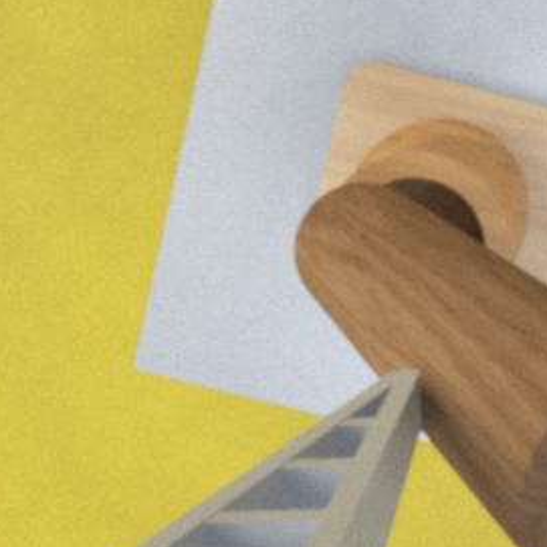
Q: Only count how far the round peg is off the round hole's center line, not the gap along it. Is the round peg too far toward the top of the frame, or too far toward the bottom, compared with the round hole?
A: Too far toward the top

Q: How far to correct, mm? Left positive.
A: -7.6 mm

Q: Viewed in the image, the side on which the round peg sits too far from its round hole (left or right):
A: Left

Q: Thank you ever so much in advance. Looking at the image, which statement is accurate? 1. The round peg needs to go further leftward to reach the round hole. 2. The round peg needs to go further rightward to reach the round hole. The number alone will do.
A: 2

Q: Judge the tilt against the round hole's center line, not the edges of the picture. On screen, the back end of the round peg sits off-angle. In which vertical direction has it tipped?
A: Down

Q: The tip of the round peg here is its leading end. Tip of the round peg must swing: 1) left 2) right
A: 2

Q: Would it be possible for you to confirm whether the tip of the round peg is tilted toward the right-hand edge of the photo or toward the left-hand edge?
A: It is tilted toward the left-hand edge.
